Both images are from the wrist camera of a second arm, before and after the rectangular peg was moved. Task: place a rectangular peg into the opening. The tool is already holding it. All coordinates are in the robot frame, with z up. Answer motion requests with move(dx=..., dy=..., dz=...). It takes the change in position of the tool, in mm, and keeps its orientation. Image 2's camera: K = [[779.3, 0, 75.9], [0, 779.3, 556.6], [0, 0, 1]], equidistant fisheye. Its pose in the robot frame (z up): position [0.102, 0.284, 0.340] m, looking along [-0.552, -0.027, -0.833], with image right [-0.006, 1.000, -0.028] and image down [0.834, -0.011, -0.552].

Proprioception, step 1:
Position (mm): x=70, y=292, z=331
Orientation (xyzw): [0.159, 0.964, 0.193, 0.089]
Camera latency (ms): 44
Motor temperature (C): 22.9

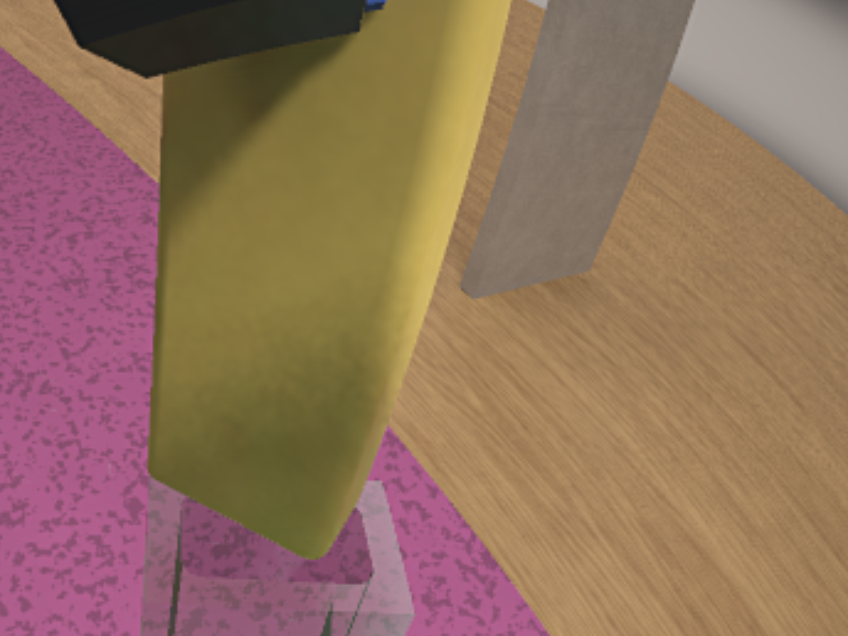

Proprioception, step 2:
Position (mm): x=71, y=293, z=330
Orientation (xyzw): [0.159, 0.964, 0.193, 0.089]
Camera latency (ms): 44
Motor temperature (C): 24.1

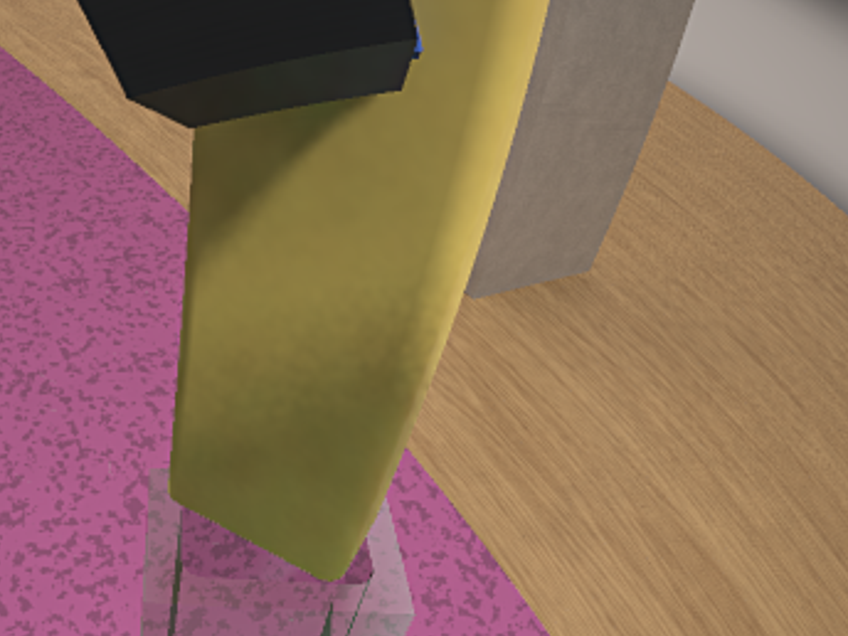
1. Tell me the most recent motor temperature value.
24.1 C

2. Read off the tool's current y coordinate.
293
